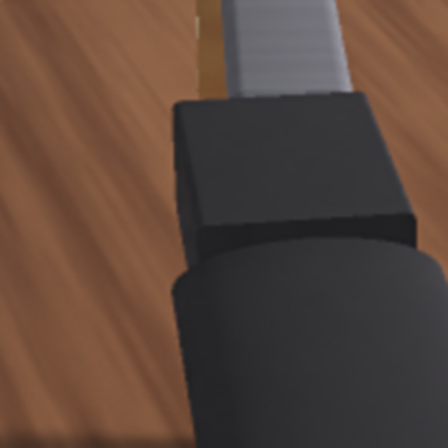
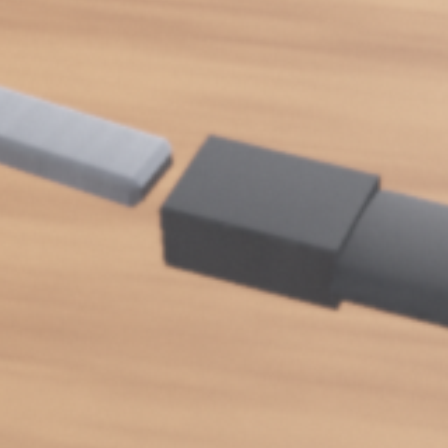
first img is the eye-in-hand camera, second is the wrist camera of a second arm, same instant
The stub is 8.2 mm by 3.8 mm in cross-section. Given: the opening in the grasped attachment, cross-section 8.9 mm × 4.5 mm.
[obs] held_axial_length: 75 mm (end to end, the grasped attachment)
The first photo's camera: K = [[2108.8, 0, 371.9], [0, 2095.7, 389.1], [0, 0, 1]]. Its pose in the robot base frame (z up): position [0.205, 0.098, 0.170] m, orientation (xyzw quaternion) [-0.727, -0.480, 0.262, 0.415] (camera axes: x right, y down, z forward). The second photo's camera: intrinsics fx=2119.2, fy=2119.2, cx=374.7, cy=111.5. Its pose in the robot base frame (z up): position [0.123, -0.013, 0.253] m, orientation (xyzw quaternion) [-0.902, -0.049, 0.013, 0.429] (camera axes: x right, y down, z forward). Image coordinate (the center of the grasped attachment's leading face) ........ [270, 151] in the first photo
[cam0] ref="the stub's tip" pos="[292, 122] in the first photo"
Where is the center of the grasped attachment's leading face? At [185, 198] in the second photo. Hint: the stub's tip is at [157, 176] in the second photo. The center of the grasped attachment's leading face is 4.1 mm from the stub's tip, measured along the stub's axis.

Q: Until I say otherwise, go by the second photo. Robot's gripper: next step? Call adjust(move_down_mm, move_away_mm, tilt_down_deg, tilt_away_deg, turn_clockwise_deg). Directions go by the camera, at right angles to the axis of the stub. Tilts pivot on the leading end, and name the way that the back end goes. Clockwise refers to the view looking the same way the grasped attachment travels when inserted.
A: adjust(-1.3, 1.0, 4, -2, 1)
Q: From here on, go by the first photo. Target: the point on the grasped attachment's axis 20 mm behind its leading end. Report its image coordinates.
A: [312, 296]
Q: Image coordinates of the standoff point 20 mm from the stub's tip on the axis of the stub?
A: [310, 265]
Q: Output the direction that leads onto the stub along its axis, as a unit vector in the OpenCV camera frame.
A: [-0.08, -0.52, 0.85]
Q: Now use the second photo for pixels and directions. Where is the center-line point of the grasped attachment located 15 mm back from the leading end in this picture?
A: [327, 234]
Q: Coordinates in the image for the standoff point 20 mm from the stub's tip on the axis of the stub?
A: [338, 235]
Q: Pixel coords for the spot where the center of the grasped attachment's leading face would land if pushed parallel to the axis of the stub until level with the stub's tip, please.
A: [149, 187]
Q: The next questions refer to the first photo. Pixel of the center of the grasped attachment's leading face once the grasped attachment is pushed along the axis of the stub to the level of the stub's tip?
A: [267, 125]
